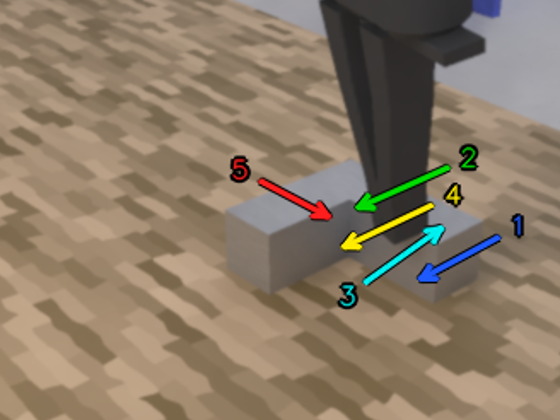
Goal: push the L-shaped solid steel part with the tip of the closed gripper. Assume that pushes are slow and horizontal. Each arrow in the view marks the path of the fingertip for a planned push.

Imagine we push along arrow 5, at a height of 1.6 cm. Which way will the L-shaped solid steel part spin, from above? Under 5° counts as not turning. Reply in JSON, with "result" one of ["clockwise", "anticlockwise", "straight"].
{"result": "straight"}
